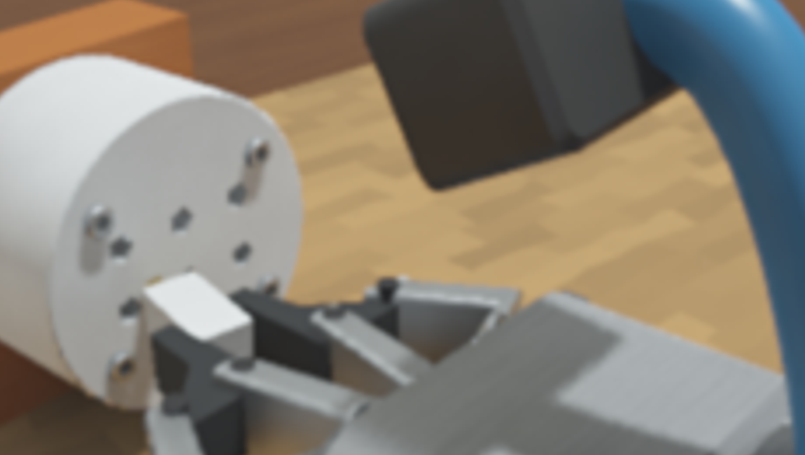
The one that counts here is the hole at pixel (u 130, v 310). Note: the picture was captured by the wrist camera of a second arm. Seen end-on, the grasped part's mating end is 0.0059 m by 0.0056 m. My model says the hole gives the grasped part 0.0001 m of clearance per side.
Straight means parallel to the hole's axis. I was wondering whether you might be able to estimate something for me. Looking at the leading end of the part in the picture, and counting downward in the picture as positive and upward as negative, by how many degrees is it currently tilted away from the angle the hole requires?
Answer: -10°
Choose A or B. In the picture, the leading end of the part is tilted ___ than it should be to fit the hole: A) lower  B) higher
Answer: B
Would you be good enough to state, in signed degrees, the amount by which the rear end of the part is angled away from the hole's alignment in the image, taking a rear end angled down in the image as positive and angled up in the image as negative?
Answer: +10°
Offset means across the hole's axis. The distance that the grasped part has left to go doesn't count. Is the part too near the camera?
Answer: No
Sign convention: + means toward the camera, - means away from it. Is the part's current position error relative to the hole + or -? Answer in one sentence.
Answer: The error is -.
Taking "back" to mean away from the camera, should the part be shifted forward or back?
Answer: forward
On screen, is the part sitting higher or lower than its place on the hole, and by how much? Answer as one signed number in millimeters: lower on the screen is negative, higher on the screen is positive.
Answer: +6 mm
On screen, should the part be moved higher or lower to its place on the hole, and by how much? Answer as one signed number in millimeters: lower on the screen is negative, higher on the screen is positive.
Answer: -6 mm
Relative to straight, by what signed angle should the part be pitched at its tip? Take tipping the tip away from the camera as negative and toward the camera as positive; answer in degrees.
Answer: +6°
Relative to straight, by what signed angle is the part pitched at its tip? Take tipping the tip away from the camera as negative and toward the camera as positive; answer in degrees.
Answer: -6°
